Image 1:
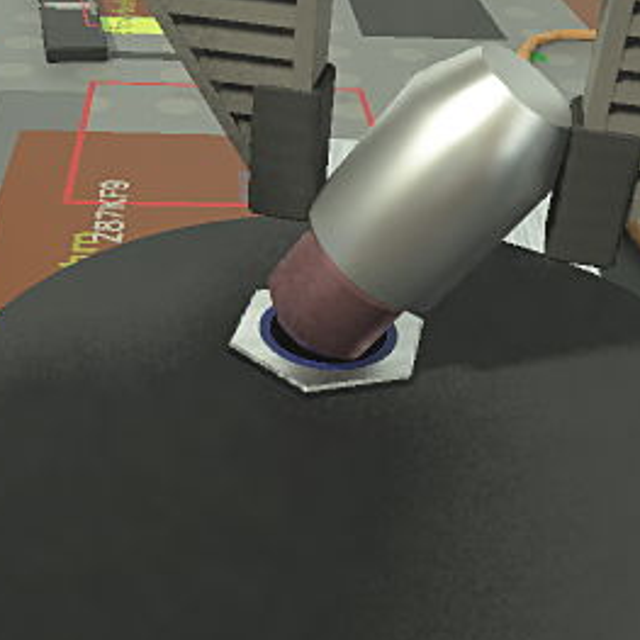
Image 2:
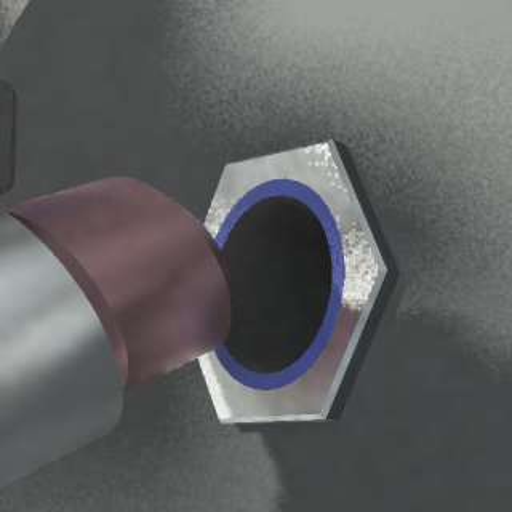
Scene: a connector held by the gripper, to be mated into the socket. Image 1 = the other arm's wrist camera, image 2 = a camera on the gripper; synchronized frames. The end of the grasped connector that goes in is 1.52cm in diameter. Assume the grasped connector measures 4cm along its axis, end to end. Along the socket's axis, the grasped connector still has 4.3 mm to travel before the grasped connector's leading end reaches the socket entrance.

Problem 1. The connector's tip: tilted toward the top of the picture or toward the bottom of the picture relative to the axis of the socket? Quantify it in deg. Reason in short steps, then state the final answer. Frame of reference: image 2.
Tip at [182, 259]
10 mm back along its center line: [71, 302]
If it were straight, that would be at [52, 229]
The difference has a component of 67.4 px toward the bottom of the picture
At about 13.14 px/mm, that's 67.4 / 13.14 = 5.1 mm
Its rear end leans asin(5.1 / 10) = 31° that way, so its tip points toward the top of the picture
=> 31 deg up
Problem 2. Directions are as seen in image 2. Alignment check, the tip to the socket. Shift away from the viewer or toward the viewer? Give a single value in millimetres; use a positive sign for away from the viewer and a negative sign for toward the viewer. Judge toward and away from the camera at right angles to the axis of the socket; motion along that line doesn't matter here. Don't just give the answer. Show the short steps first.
Image 2: tip at [182, 259], socket at [270, 284]
Image 1: tip at [308, 321], socket at [328, 329]
Let g be the gap along the axis, d the offset away from image 2's camera, and s the offset downward in image 2
s ≈ -0.4 mm
In image 2 it looks 6.8 mm out along the axis: 0.82 g + 0.58 d = 6.8
In image 1 it looks 0.8 mm out along the axis: 0.84 g - 0.51 d - 0.21 s = 0.8
Solving: g = 4.3 mm, d = 5.7 mm
=> -5.7
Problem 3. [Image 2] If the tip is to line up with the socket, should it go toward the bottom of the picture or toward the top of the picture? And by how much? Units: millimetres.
0.4 mm down
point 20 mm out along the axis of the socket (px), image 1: [341, 192]
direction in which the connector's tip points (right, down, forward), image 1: [-0.55, 0.62, 0.55]
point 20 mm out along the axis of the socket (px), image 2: [3, 223]
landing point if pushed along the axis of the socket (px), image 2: [230, 270]
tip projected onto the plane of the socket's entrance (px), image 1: [306, 350]
